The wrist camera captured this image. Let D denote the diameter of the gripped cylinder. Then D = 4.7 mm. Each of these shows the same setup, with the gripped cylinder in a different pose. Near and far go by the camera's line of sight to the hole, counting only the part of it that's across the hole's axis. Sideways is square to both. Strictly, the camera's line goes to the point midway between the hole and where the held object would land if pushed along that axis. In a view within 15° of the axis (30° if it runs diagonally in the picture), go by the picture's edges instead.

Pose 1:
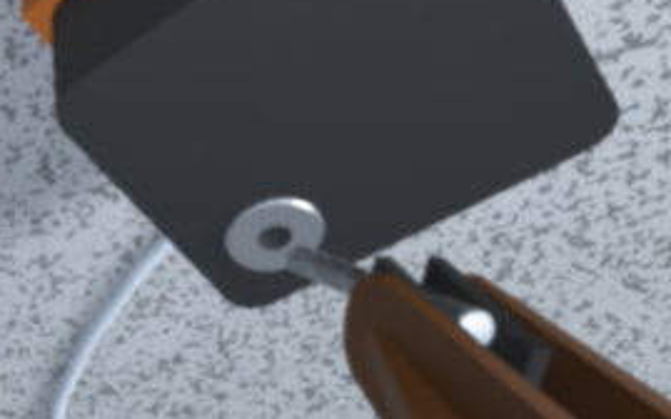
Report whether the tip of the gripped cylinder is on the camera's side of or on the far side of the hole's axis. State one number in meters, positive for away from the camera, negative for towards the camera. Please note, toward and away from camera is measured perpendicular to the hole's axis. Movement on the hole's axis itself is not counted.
-0.0032
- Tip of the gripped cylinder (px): [299, 258]

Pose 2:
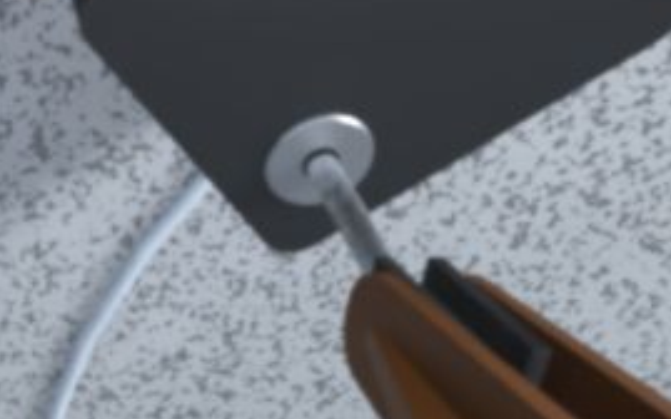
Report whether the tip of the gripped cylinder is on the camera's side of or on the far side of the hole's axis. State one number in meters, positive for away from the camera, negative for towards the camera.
0.0000
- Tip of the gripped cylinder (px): [321, 166]

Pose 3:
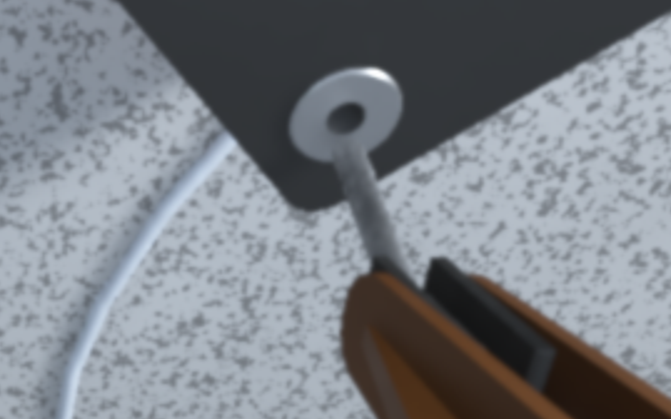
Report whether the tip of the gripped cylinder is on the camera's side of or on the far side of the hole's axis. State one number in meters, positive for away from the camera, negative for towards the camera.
+0.0037
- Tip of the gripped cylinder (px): [346, 150]

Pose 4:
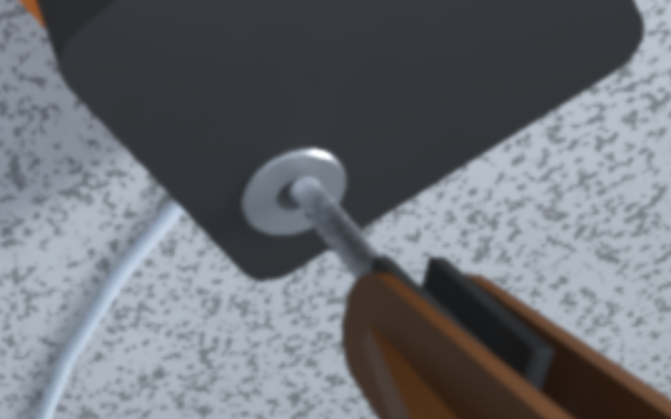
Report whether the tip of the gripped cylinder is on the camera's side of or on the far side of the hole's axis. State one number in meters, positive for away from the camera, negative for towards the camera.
-0.0014
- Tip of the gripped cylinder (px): [303, 189]

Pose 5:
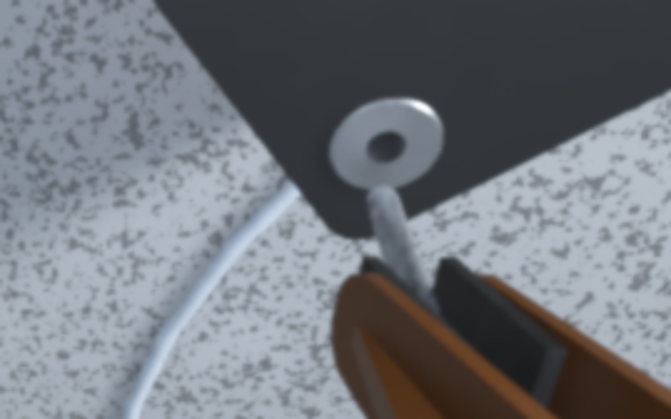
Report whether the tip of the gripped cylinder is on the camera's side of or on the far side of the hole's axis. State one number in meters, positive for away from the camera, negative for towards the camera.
+0.0061
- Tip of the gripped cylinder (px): [381, 198]
